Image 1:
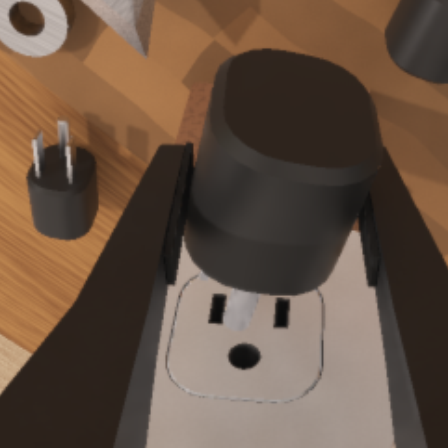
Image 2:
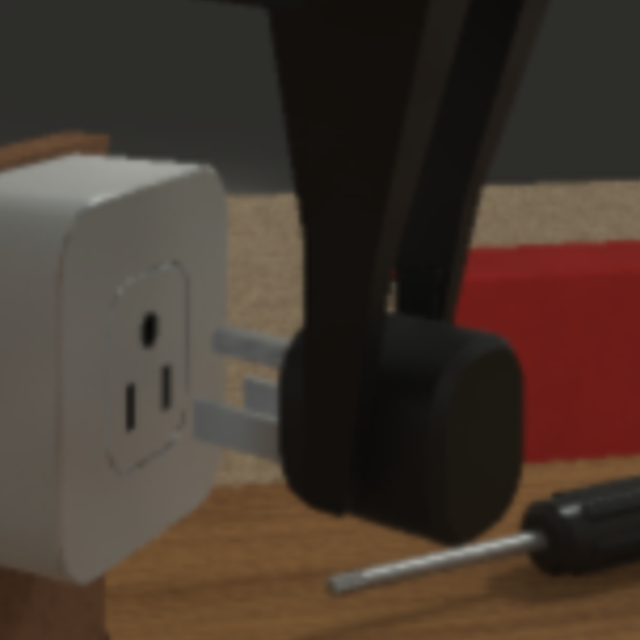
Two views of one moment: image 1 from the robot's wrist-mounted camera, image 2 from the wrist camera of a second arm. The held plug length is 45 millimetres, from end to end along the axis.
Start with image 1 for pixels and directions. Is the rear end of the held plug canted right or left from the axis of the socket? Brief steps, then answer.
Tip at (237, 295)
30 mm back along its center line: (274, 181)
If it were straight, that would be at (230, 175)
The difference has a component of 44.0 px right
At about 6.57 px/mm, that's 44.0 / 6.57 = 6.7 mm
Its rear end leans asin(6.7 / 30) = 13° that way, so its tip points left
Answer: right
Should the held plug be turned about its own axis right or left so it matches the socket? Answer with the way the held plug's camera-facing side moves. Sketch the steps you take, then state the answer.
Across its tip, its midline runs from (198, 289) to (275, 301)
Matched to the socket, that would run from (198, 287) to (275, 303)
So it's rolled about 4° right
Answer: left
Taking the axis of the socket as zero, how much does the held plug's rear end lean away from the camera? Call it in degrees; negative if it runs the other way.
-2
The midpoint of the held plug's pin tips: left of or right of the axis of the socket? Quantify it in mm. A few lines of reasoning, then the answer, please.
Tip at (237, 295), socket at (247, 331)
Gap along the axis ≈ 11.5 mm
Pushed straight in, it lands at (239, 331)
Its miss has a component of 7.8 px left
Scale that way ≈ 5.22 px/mm
Offset = 7.8 / 5.22 = 1.5 mm
Answer: left, 1.5 mm
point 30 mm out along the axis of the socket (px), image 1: (242, 227)
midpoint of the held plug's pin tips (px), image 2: (219, 374)
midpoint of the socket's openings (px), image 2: (149, 366)
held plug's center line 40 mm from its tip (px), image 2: (450, 434)
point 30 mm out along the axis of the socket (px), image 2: (328, 396)
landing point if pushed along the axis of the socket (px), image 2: (153, 363)
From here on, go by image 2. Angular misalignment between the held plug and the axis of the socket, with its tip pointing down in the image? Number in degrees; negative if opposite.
-4
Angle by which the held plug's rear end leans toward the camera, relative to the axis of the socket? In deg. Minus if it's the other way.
12
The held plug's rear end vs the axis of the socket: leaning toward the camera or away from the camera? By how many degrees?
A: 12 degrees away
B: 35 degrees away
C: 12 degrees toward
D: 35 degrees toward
C
